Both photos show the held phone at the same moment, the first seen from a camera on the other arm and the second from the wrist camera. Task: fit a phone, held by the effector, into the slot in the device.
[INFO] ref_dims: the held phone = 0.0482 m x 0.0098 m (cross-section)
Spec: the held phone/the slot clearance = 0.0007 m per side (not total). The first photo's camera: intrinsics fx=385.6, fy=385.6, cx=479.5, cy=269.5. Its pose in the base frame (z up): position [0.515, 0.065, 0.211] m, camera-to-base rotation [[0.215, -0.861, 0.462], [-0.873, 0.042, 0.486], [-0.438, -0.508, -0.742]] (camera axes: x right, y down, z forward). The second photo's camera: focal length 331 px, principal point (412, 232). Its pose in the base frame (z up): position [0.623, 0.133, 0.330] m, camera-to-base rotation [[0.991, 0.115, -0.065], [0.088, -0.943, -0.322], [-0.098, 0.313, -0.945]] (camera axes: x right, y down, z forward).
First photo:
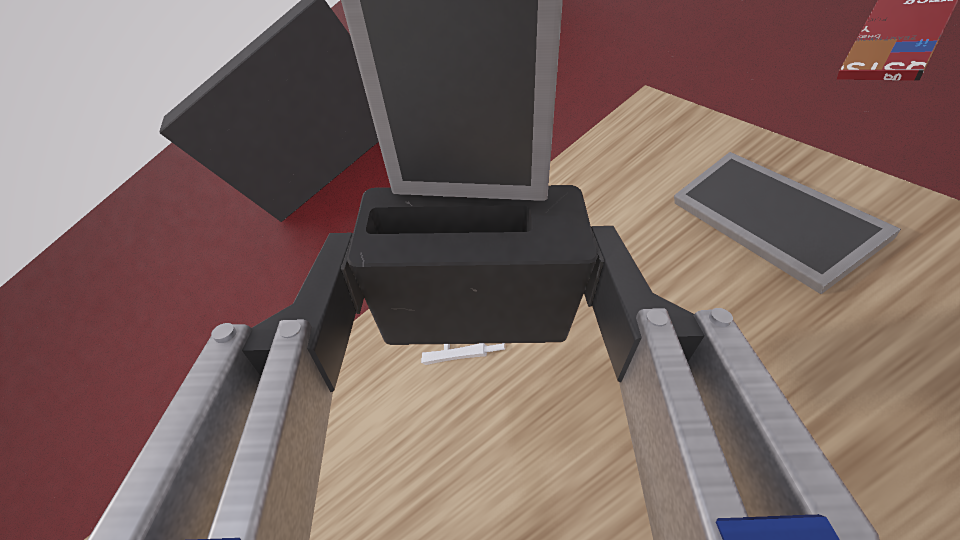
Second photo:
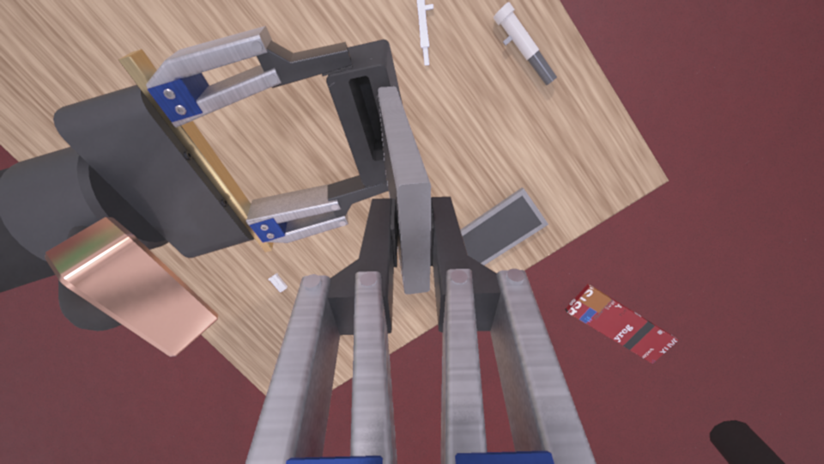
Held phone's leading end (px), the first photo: (469, 188)
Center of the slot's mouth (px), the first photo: (449, 219)
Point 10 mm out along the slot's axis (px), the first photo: (447, 194)
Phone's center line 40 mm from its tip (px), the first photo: (455, 44)
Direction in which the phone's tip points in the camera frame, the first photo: [0.06, 0.70, 0.71]
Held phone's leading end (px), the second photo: (390, 131)
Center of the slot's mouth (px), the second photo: (371, 122)
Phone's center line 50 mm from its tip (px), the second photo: (400, 174)
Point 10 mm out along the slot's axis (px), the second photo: (369, 130)
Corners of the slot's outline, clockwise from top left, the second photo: (347, 79), (368, 74), (390, 158), (373, 161)
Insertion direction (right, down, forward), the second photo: [-0.02, -0.68, 0.73]
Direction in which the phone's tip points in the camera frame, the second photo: [-0.14, -0.62, 0.77]
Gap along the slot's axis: 3 mm
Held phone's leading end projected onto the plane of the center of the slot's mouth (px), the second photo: (390, 128)
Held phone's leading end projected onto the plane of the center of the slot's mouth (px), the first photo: (469, 196)

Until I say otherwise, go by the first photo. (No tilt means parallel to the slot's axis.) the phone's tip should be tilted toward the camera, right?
no

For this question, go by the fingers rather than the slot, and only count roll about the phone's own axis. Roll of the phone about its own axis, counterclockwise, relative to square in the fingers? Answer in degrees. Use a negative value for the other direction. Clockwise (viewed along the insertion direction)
0

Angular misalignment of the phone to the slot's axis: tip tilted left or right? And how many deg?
Right, 3°

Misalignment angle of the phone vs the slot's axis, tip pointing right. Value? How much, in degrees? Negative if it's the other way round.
3

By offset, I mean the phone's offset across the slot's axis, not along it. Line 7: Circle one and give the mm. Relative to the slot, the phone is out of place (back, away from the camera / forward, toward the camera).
Back, away from the camera, 9 mm

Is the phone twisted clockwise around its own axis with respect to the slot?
Yes
